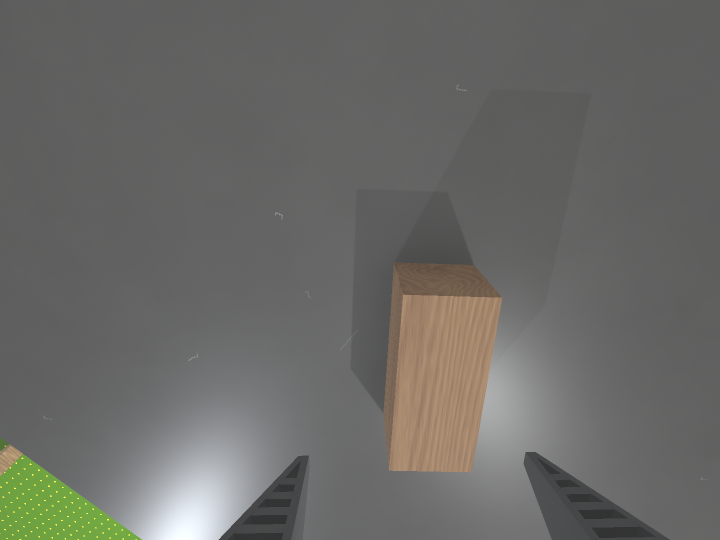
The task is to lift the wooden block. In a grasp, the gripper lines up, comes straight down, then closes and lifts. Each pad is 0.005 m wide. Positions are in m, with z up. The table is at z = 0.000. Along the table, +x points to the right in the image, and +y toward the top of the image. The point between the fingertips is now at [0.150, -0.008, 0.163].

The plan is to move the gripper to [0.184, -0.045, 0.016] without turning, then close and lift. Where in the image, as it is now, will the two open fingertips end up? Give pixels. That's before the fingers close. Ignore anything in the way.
[384, 331] and [479, 330]

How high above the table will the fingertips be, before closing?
0.016 m

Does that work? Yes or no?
Yes

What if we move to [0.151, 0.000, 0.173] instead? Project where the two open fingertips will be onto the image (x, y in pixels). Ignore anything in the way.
[308, 466] and [548, 463]

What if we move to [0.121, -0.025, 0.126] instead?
[250, 421] and [411, 419]
